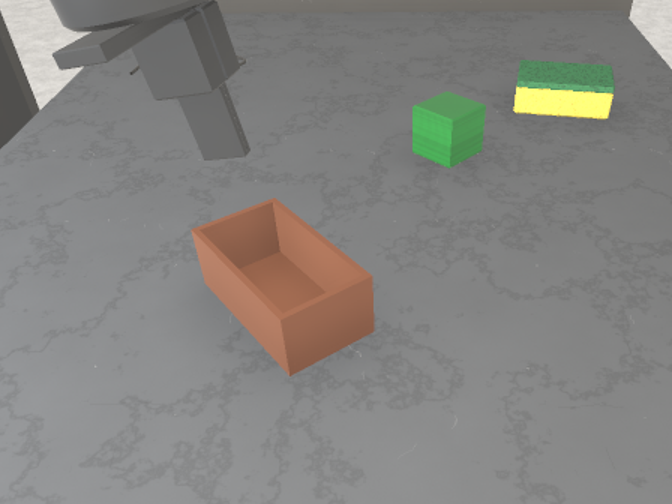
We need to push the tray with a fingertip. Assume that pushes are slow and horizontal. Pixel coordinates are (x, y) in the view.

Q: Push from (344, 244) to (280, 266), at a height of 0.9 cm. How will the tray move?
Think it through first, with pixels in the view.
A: In the view, it goes mostly left.
The center of mass is at (282, 285). Projected to the push's height, it's at (284, 295).
The push's line passes above the center of mass.
Pushing left, above the center of mass, turns it counterclockwise.
Answer: It slides, and turns counterclockwise by about 30° (seen from above).
